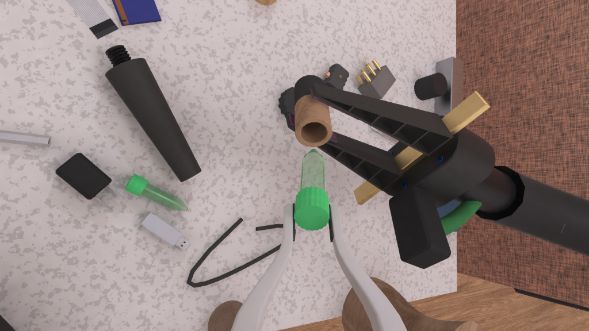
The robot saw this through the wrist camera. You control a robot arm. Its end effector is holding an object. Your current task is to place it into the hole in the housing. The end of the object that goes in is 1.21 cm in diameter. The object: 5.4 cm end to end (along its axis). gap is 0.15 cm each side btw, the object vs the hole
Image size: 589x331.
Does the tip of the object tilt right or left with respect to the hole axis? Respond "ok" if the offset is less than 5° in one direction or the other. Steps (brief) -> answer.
Tip at (313, 150)
50 mm back along its center line: (311, 212)
If it were straight, that would be at (319, 224)
The difference has a component of 6.8 px left
At about 2.26 px/mm, that's 6.8 / 2.26 = 3.0 mm
Its rear end leans asin(3.0 / 50) = 3° that way, so its tip points right
Final answer: ok
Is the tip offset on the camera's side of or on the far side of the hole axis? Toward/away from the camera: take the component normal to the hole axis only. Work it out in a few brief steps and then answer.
Tip at (313, 150), hole at (313, 133)
Gap along the axis ≈ 11.1 mm
Pushed straight in, it lands at (312, 138)
Its miss has a component of 4.8 px away from the camera
Scale that way ≈ 1.33 px/mm
Offset = 4.8 / 1.33 = 3.6 mm
Final answer: far side
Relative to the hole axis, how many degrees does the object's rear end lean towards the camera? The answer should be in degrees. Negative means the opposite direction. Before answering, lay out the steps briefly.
Tip at (313, 150)
50 mm back along its center line: (311, 212)
If it were straight, that would be at (319, 224)
The difference has a component of 11.5 px towards the camera
At about 1.34 px/mm, that's 11.5 / 1.34 = 8.6 mm
Its rear end leans asin(8.6 / 50) = 10° that way, so its tip points away from the camera
Final answer: 10
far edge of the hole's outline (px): (314, 143)
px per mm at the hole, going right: 1.7
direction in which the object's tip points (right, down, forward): [0.07, -0.57, 0.82]
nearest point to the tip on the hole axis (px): (314, 146)
